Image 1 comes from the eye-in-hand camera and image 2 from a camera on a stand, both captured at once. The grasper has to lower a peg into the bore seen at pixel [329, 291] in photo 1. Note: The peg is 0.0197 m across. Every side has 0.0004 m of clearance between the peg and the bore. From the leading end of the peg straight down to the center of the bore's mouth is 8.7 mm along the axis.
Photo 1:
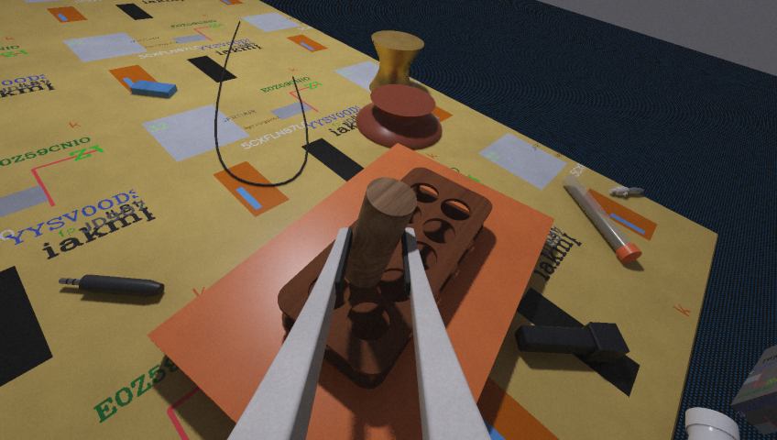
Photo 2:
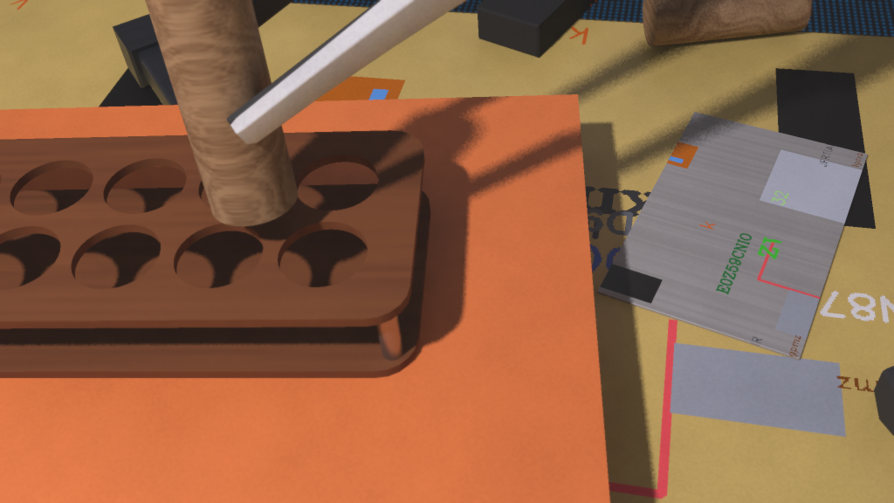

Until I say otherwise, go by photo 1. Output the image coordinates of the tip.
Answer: (363,270)

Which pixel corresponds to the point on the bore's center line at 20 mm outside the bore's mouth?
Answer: (328,268)

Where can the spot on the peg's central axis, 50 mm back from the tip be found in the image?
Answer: (389,202)

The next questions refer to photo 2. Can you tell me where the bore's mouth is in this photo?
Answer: (322,253)

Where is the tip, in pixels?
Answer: (254,200)

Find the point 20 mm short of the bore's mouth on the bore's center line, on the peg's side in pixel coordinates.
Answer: (306,187)

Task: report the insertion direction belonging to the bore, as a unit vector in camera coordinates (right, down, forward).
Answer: [0.07, 0.69, 0.72]

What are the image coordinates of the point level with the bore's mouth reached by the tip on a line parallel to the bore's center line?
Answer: (262,227)

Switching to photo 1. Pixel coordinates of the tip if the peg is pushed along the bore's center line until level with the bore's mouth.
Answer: (362,279)

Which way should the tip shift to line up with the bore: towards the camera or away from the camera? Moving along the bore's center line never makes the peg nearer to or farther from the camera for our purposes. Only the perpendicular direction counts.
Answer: Towards

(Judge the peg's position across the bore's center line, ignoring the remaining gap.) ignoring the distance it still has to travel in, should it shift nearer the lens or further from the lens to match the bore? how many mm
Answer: nearer the lens, 7.4 mm

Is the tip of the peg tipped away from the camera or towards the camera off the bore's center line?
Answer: Away

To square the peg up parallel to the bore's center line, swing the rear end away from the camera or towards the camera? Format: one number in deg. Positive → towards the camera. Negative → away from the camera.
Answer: -3

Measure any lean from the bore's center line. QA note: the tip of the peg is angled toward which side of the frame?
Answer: Left

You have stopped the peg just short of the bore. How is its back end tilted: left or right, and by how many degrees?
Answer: Right, 8°

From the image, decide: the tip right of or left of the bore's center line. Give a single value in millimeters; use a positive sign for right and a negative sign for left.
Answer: 16.0

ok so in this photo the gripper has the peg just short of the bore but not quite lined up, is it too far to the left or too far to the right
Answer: too far to the right
